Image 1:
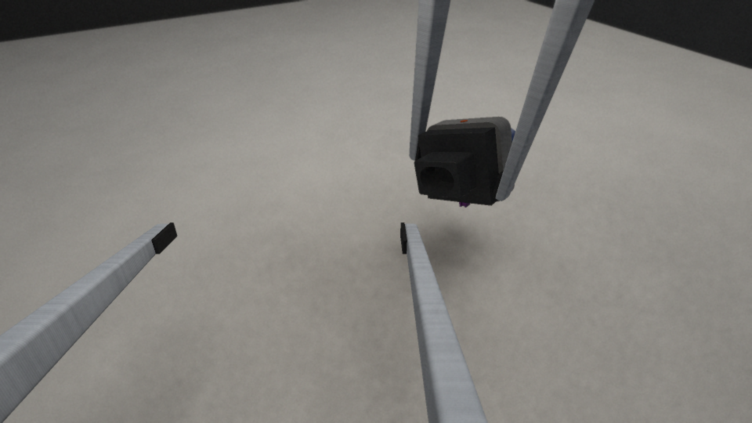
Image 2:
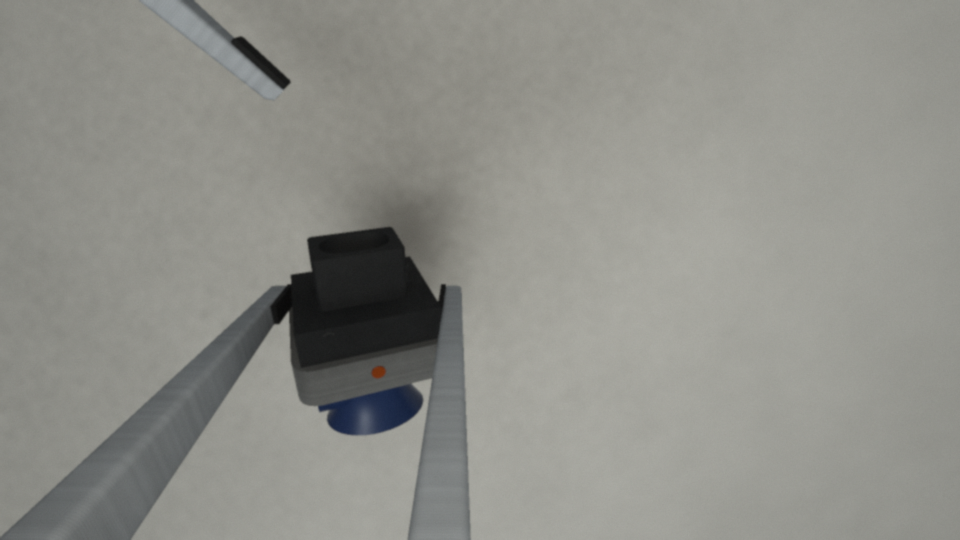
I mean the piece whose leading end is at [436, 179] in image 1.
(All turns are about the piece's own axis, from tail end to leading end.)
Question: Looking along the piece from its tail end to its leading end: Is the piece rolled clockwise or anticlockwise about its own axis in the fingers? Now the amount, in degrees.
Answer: 21° clockwise
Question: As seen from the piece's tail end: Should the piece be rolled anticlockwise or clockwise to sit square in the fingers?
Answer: anticlockwise
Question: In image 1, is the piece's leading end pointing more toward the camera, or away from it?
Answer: toward
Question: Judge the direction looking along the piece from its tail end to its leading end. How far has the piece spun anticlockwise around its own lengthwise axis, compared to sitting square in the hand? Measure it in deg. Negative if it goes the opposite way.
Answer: -21
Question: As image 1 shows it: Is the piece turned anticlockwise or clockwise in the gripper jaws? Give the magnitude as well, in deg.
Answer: 21° anticlockwise
